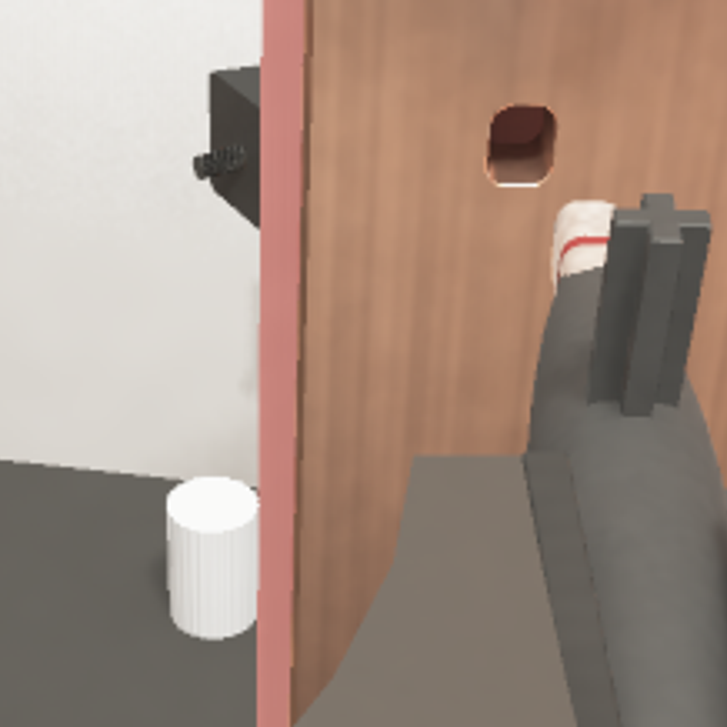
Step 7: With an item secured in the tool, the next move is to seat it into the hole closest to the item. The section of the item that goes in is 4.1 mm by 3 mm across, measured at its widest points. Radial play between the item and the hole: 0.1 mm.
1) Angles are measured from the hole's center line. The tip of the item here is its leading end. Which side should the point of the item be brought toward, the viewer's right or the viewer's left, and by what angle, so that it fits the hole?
The viewer's left, 2°
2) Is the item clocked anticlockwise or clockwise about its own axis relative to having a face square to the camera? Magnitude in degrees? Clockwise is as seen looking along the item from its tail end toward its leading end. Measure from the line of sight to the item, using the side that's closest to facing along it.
14 degrees clockwise
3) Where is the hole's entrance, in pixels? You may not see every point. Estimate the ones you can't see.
[521, 146]
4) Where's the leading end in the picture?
[586, 239]
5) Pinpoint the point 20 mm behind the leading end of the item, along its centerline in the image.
[622, 501]
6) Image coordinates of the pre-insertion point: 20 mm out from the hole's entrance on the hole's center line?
[561, 369]
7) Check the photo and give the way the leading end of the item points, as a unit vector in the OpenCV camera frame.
[0.05, -0.69, 0.72]
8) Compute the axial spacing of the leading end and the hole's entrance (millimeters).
10.3
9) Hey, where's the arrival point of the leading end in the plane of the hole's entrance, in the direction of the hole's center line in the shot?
[563, 134]
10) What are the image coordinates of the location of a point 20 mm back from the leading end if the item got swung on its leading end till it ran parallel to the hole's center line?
[641, 501]
